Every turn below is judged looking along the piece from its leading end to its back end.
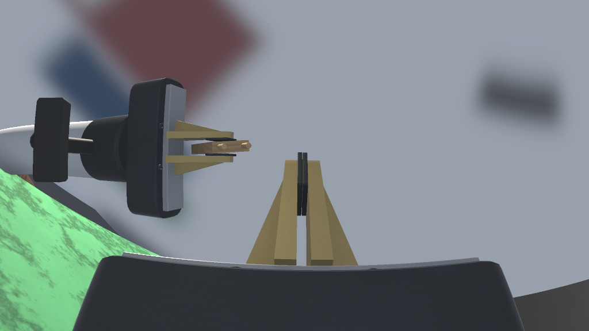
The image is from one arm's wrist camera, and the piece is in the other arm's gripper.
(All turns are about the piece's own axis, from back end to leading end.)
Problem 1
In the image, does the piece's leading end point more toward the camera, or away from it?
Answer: Toward
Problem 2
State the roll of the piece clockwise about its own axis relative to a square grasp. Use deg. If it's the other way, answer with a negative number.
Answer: -5.0
